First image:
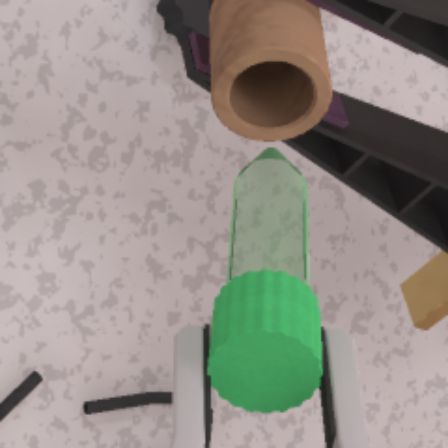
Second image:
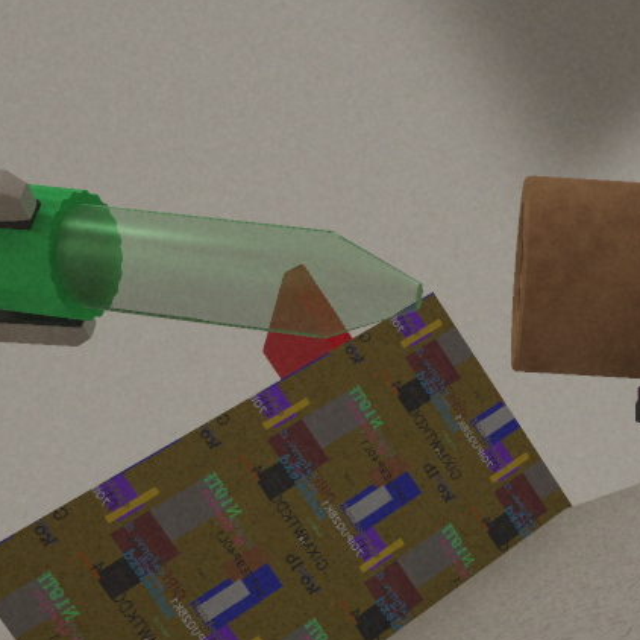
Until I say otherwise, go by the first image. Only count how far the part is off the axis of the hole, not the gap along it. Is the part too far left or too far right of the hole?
left
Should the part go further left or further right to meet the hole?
right
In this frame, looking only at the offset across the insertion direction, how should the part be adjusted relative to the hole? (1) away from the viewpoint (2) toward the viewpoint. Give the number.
2
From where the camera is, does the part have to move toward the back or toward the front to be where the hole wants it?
front
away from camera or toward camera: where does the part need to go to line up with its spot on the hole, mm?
toward camera, 4 mm
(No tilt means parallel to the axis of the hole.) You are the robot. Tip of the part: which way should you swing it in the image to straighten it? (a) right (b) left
b
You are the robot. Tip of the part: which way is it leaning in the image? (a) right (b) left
a
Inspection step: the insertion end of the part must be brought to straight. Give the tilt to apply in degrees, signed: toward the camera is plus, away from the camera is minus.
10°
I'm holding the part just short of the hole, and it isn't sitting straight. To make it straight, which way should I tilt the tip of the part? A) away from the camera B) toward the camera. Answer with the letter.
B
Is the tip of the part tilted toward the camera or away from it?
away
